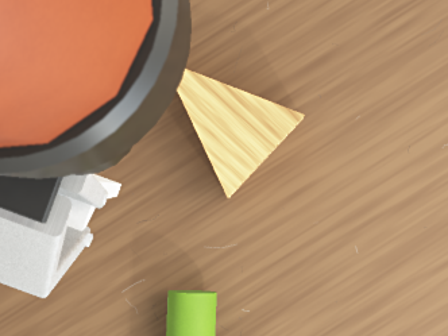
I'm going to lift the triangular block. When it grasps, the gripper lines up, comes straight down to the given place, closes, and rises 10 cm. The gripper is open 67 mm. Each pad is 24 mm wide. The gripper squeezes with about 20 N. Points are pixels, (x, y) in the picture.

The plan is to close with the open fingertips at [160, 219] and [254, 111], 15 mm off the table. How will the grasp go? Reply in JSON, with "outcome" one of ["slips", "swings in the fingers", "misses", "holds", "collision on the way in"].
{"outcome": "collision on the way in"}
